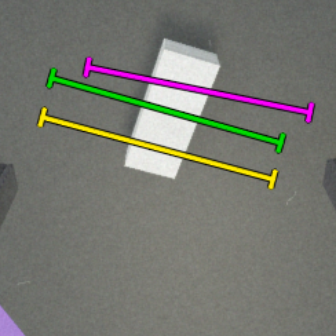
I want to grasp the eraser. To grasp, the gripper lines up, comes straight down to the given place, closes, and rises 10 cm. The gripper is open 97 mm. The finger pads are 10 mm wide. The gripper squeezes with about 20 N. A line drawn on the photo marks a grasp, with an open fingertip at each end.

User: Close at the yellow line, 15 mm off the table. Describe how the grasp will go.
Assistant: The fingers miss it, and close on air.
